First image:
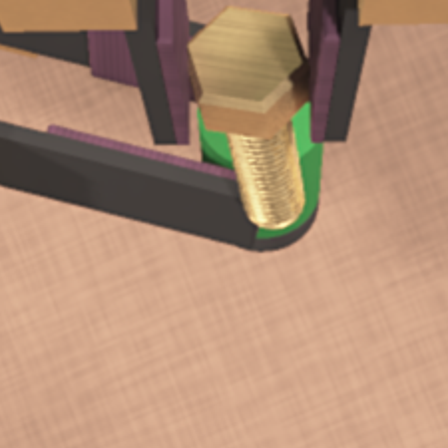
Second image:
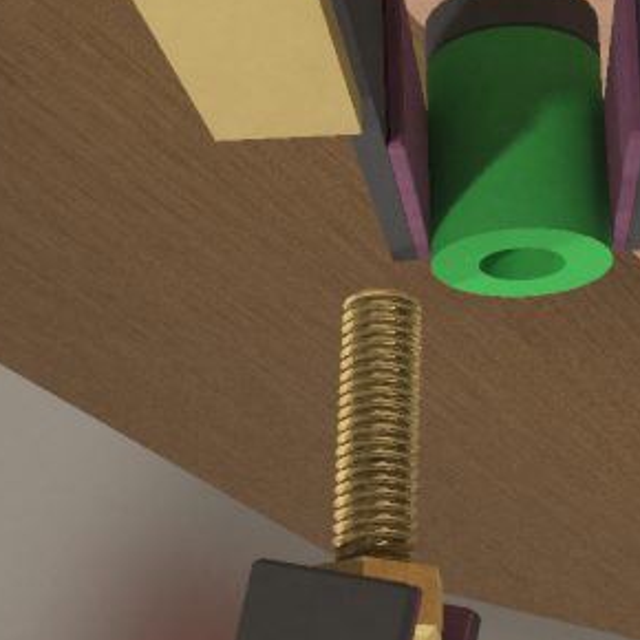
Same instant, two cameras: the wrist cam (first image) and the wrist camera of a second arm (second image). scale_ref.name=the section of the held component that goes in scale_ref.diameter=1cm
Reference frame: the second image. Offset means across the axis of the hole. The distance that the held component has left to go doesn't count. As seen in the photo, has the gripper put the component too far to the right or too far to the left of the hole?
It has put it too far to the left.
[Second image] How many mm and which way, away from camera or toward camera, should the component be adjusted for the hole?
7.3 mm toward the camera.
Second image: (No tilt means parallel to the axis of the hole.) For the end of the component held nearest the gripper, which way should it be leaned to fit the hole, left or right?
right
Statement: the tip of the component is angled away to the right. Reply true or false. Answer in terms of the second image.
true
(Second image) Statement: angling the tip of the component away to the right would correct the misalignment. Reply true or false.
false
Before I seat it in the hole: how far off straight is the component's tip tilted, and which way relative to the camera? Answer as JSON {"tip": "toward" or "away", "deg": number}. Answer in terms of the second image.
{"tip": "away", "deg": 5.2}
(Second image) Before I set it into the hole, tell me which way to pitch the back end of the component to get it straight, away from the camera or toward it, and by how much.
Away from the camera by 5.2°
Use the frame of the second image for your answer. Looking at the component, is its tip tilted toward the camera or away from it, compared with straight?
away
